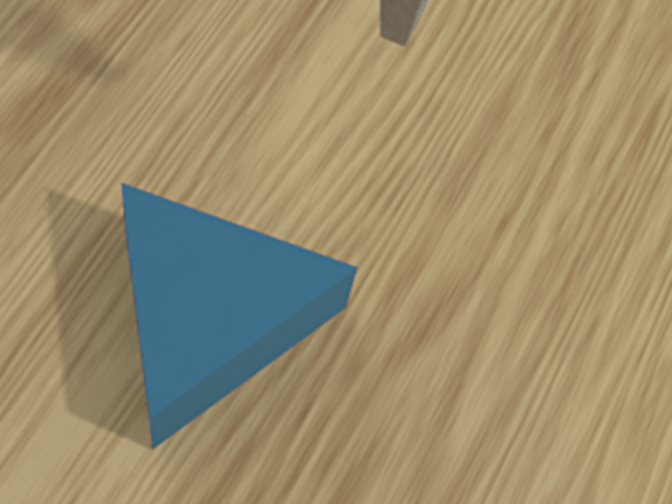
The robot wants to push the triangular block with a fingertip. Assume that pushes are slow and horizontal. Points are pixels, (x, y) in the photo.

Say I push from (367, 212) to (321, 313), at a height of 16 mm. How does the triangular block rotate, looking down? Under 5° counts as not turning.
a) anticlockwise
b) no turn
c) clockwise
c
